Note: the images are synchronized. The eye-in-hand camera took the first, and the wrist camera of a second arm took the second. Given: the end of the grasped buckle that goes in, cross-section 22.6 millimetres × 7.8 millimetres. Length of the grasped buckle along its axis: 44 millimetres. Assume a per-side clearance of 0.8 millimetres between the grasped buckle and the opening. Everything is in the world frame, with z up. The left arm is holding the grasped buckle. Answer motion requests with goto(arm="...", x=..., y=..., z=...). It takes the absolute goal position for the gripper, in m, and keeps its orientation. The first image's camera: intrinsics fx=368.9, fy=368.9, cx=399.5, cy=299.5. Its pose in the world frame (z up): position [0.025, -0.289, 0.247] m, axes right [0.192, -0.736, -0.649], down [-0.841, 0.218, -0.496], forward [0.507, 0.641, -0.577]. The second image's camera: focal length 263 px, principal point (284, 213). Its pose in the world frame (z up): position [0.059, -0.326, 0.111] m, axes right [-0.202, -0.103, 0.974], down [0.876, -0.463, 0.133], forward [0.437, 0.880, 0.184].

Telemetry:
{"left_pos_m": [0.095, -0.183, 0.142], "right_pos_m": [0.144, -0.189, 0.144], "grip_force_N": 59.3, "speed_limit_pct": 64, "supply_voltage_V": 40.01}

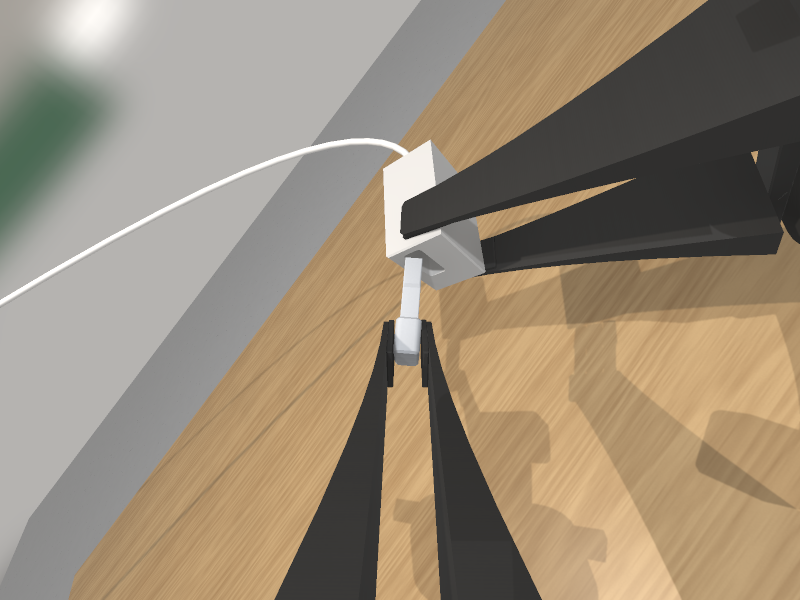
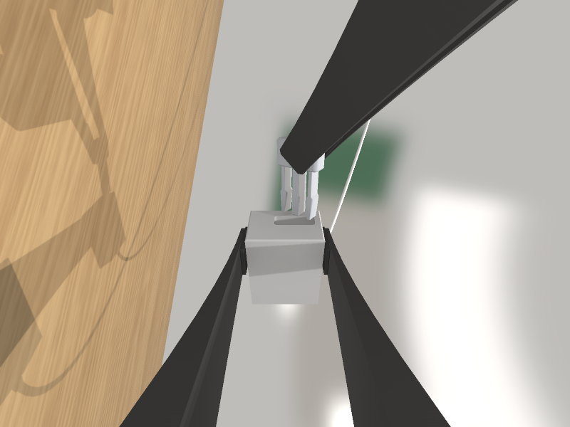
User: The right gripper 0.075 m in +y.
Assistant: goto(arm="right", x=0.144, y=-0.114, z=0.144)
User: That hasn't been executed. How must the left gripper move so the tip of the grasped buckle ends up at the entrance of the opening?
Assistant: goto(arm="left", x=0.098, y=-0.188, z=0.139)
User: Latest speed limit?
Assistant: 64%
